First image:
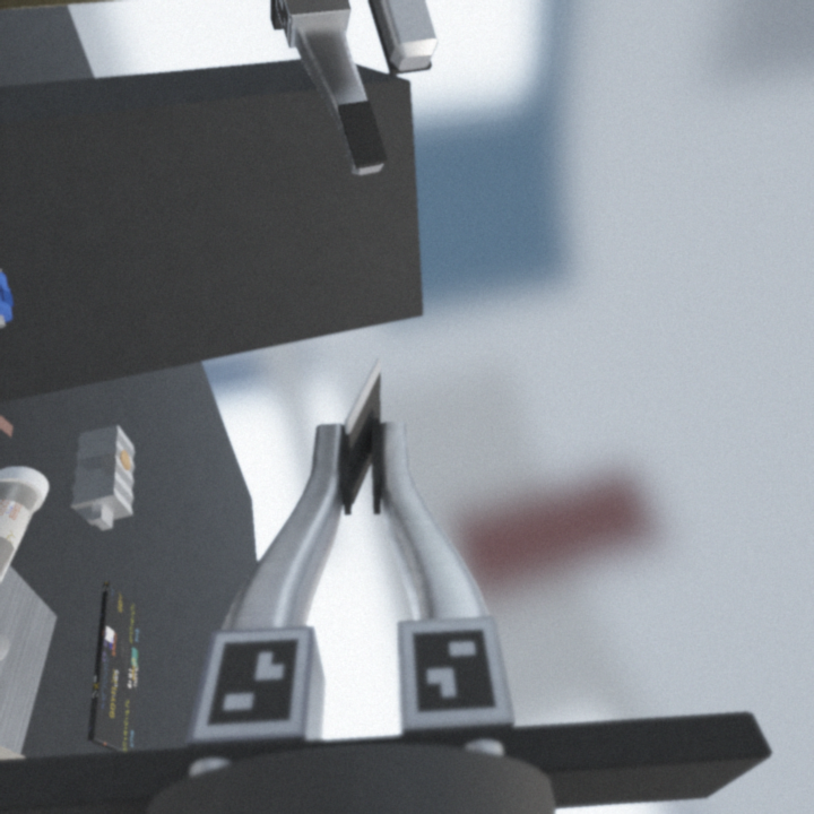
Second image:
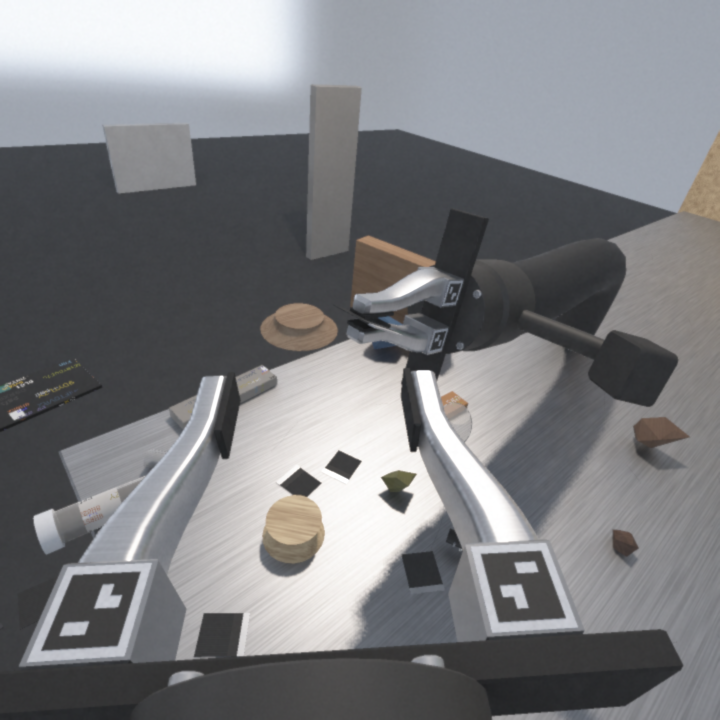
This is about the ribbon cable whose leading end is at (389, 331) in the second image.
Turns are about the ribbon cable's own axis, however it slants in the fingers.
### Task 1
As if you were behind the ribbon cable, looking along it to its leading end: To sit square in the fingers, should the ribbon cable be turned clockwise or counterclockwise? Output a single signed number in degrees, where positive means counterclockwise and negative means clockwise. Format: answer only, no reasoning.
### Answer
-17.4
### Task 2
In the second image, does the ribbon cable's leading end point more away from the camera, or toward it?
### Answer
Toward
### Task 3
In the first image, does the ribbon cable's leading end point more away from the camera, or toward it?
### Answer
Toward
